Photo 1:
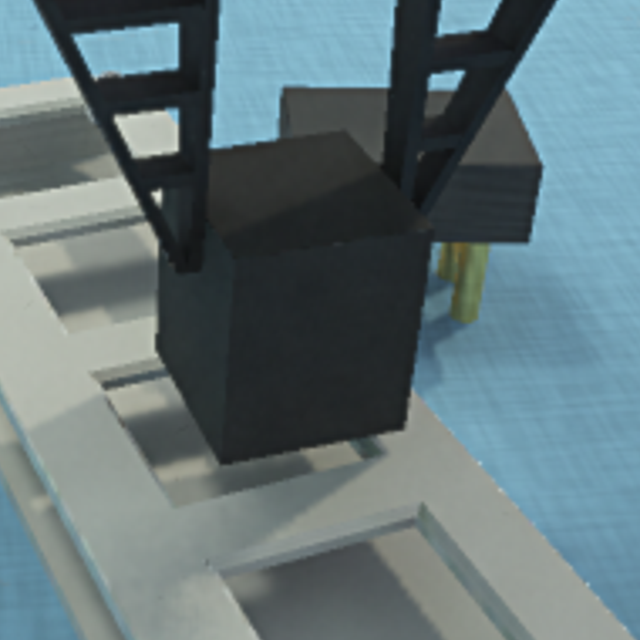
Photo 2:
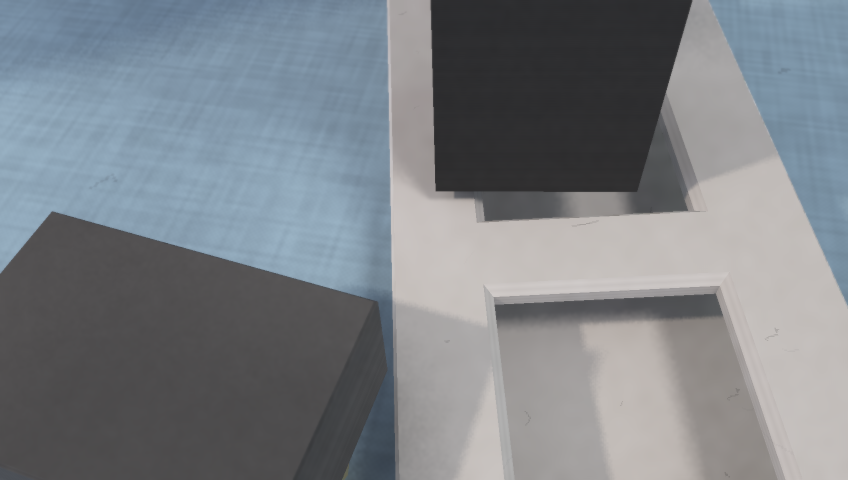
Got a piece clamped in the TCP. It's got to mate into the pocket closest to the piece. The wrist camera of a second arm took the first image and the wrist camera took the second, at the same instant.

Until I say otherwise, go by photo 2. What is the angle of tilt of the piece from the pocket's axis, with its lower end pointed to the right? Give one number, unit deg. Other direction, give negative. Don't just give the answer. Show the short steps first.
Lower end at (530, 122)
10 mm back along its center line: (536, 63)
If it were straight, that would be at (536, 63)
The difference has a component of 0.0 px to the left
At about 8.04 px/mm, that's 0.0 / 8.04 = 0.0 mm
Its top leans asin(0.0 / 10) = 0° that way
Answer: 0

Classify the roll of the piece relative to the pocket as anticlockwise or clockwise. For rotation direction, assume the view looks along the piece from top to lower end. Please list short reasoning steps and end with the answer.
Across its lower end, its midline runs from (437, 122) to (623, 122)
Matched to the pocket, that would run from (437, 127) to (622, 118)
So it's rolled about 4° clockwise
Answer: Clockwise

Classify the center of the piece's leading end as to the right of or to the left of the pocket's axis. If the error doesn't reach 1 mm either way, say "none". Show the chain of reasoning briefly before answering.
Lower end at (530, 122), pocket at (573, 135)
Gap along the axis ≈ 2.4 mm
Pushed straight in, it lands at (528, 135)
Its miss has a component of 44.8 px to the left
Scale that way ≈ 7.33 px/mm
Offset = 44.8 / 7.33 = 6.1 mm
Answer: Left

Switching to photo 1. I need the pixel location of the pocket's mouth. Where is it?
(231, 412)

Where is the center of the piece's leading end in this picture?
(276, 389)

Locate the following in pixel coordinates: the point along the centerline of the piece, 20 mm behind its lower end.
(287, 261)

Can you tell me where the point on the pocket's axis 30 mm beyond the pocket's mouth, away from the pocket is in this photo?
(245, 217)

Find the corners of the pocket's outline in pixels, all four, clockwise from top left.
(98, 375), (277, 335), (371, 451), (177, 500)

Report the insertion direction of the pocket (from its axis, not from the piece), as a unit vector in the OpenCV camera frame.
[-0.02, 0.84, 0.54]

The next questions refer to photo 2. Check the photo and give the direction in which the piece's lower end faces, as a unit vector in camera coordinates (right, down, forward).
[0.03, 0.61, 0.79]

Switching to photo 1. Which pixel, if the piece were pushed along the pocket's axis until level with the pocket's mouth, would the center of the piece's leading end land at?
(274, 404)
